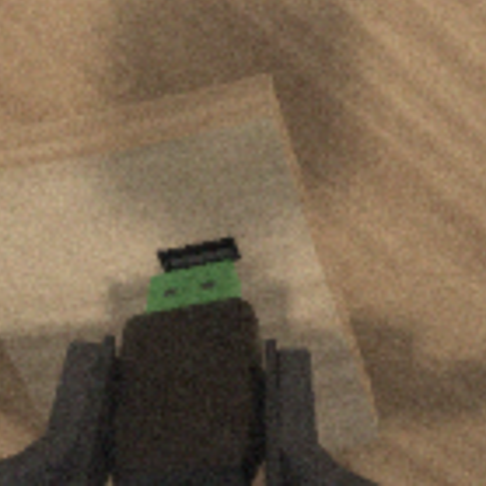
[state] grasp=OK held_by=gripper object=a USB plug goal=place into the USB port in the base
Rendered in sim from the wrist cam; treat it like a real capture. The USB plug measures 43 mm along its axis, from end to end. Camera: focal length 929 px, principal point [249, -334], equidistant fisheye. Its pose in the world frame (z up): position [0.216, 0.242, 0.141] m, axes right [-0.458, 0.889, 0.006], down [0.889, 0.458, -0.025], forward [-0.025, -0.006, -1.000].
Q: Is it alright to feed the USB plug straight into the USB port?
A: Not yet. Swing the USB plug's rear end 2 deg further from the camera, pivoting on its tip. Shift the USB plug 3.9 mm further from the camera. Then push it straight in.
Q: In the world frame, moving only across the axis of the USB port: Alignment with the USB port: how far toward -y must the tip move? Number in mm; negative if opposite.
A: -1.7
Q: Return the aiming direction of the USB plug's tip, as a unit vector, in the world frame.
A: [0.04, 0.01, -1.00]
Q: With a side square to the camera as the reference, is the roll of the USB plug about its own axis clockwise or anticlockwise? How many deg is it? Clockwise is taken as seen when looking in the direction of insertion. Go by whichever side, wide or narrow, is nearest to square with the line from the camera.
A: anticlockwise, 20 deg
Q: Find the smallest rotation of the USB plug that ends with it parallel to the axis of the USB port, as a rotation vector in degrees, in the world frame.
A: [0, 2, 0]
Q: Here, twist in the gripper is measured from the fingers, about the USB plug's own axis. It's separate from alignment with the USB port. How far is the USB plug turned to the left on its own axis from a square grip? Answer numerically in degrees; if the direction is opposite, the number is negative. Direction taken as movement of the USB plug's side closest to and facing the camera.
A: 15
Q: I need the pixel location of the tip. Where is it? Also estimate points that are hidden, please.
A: [195, 279]
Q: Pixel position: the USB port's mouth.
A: [198, 255]
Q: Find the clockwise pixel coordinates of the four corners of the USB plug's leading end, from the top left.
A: [149, 274], [232, 258], [240, 282], [159, 298]
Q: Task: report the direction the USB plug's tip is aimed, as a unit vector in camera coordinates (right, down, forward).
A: [-0.02, 0.06, 1.00]
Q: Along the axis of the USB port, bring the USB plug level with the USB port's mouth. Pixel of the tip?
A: [198, 236]
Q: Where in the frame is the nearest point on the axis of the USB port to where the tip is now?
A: [195, 299]
